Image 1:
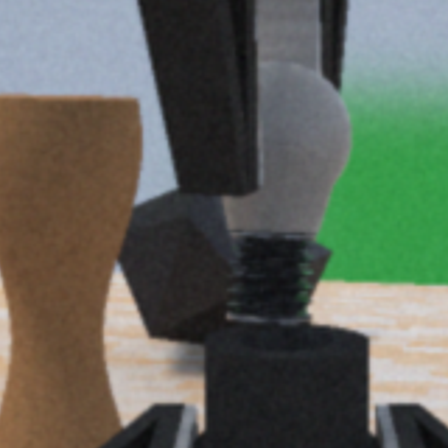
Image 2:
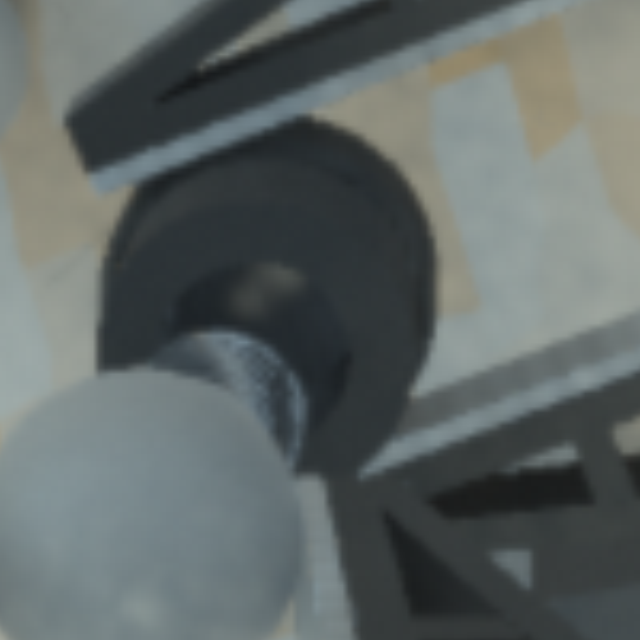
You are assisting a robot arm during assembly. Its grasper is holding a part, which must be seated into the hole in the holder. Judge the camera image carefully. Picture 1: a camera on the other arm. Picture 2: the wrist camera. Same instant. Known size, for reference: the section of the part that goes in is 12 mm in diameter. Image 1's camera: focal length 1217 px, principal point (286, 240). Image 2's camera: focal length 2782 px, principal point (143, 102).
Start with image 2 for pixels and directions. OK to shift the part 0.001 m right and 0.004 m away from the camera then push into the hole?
Not yet. That move goes the wrong way. Swing the part's rear end 7° right, pivoting on its leading end. Shift the part 0.001 m right and 0.004 m toward the camera. Then guide it straight in.
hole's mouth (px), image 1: (286, 339)
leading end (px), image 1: (269, 321)
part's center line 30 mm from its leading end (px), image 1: (279, 96)
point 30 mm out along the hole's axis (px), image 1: (287, 109)
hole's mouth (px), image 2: (254, 356)
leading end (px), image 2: (222, 411)
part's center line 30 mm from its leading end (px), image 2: (115, 568)
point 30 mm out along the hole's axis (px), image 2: (219, 503)
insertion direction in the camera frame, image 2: [0.11, -0.19, 0.98]
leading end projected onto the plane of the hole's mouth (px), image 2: (224, 403)
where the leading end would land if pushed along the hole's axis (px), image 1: (269, 334)
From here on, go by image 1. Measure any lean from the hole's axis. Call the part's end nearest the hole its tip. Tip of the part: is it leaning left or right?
Left.
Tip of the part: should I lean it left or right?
Right.
